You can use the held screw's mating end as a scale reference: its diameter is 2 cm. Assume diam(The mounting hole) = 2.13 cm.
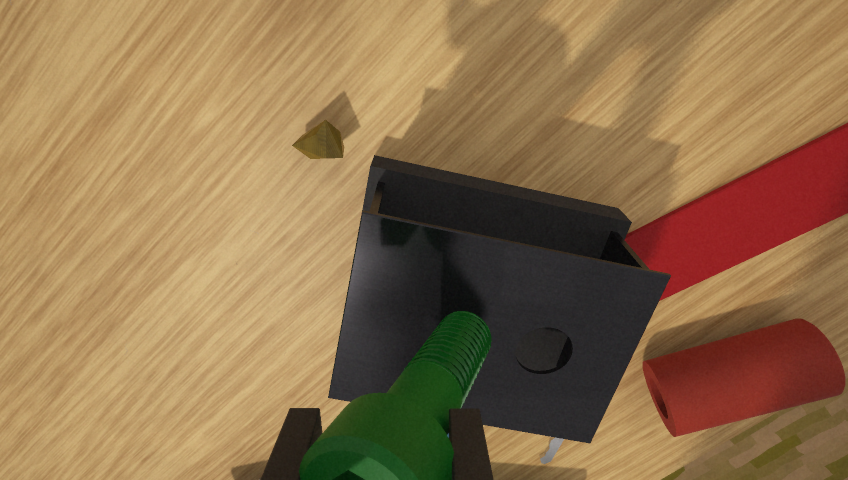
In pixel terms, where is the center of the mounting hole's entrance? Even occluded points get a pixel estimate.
[544, 351]

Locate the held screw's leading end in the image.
[465, 335]

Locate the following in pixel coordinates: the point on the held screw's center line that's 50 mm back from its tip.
[415, 416]

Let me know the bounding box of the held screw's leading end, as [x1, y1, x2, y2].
[440, 311, 490, 358]

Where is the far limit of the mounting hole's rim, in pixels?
[548, 373]

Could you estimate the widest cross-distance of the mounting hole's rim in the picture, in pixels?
58 px

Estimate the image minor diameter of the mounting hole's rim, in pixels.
46 px

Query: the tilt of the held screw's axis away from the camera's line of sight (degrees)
30 degrees

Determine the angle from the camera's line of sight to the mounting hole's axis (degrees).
39 degrees

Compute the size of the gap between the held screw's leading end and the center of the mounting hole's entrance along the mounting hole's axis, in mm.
5.5 mm

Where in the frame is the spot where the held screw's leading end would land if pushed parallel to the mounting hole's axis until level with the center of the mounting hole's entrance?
[464, 326]

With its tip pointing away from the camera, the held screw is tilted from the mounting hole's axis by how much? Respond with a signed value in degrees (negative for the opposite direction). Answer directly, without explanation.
+13

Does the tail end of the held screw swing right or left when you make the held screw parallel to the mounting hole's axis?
right

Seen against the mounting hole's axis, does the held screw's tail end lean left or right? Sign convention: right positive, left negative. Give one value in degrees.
-17

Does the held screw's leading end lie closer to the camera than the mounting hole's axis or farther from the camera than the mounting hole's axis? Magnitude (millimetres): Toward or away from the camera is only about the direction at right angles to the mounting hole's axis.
closer, 18.2 mm

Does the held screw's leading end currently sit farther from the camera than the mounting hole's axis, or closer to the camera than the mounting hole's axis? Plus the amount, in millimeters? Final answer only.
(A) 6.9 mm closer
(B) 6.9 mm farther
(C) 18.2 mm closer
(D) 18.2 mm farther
C
